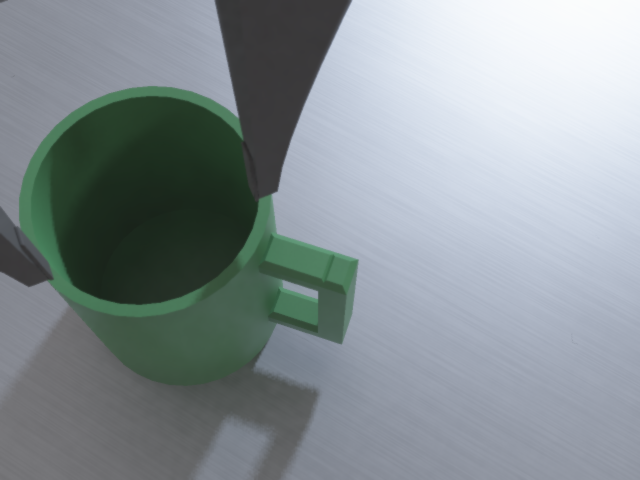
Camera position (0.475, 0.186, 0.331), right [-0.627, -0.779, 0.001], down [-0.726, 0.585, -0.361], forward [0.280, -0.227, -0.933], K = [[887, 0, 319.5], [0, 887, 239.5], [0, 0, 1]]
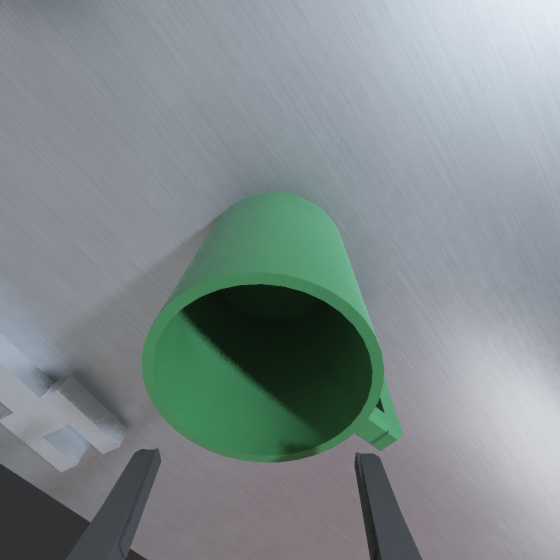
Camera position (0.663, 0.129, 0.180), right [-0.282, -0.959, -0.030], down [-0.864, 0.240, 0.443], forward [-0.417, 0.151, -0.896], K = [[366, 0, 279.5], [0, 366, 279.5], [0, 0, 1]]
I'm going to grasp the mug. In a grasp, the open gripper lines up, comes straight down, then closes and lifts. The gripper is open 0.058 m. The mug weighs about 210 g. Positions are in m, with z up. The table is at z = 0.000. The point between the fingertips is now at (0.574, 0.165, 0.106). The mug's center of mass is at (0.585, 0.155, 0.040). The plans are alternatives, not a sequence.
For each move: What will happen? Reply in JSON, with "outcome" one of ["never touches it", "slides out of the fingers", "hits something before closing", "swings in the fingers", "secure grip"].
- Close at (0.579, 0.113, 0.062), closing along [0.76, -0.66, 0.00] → {"outcome": "hits something before closing"}
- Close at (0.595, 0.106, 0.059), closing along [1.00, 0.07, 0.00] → {"outcome": "never touches it"}
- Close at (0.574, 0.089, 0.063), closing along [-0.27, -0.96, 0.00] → {"outcome": "hits something before closing"}
